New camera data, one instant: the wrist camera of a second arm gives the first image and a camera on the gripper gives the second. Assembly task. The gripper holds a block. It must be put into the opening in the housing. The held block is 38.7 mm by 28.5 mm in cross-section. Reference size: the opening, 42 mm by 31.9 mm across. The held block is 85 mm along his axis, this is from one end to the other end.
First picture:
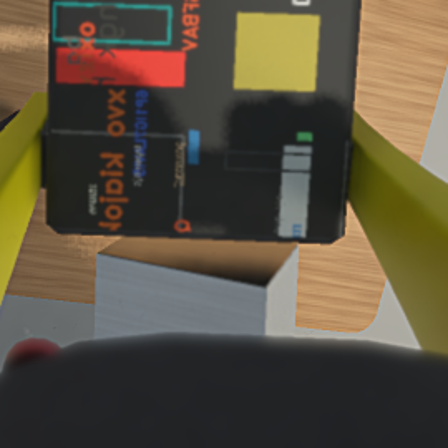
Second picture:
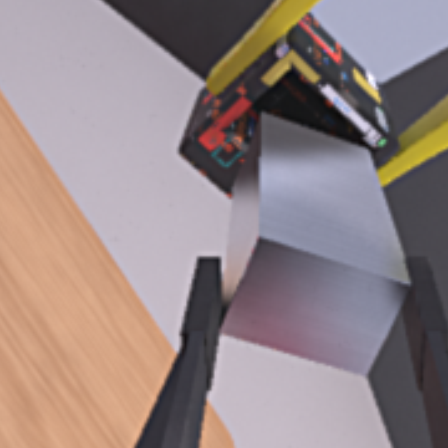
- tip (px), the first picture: (201,248)
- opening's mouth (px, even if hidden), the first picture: (187,201)
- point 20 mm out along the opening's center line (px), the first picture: (183,287)
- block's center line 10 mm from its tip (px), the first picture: (199,290)
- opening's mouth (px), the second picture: (300,138)
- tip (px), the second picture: (300,167)
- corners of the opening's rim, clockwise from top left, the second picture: (226,129), (290,68), (373,148), (309,203)
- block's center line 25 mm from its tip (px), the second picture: (303,199)
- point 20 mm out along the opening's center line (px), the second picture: (300,163)
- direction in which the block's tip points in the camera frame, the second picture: [-0.04, -0.38, 0.93]
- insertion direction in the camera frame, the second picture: [0.01, -0.41, 0.91]
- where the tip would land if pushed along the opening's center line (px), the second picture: (300,152)
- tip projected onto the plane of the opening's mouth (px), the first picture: (203,196)
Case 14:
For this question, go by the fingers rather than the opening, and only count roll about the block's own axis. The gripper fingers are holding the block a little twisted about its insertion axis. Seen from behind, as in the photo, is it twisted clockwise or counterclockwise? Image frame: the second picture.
Clockwise
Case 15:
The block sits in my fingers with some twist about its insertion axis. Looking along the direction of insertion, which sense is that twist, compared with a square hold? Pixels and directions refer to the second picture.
Clockwise
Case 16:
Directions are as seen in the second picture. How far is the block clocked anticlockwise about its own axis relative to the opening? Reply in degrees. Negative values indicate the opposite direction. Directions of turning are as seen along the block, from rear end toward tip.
+24
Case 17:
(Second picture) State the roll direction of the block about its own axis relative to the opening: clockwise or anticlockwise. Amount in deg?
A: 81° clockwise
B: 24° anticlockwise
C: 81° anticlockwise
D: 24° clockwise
B
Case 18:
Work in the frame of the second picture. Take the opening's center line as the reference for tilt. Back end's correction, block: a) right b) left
b
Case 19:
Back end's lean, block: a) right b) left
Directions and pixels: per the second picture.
a
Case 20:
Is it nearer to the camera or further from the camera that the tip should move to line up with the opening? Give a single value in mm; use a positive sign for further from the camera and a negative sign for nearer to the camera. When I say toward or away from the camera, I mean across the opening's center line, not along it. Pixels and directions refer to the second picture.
-5.3
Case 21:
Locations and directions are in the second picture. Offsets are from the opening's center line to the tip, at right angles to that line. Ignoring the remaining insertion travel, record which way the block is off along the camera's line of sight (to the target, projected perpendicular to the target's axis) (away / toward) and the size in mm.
Away, 5.3 mm
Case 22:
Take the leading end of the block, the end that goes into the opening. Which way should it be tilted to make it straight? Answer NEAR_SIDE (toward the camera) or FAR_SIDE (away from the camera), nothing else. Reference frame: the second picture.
NEAR_SIDE
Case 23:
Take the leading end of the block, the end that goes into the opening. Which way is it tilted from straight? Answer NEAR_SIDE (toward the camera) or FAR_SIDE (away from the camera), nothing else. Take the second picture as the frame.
FAR_SIDE
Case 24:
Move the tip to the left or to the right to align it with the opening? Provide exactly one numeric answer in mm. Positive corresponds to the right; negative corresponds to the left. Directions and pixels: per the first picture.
-3.6
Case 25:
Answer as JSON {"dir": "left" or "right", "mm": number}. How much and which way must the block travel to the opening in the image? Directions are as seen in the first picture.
{"dir": "left", "mm": 3.6}
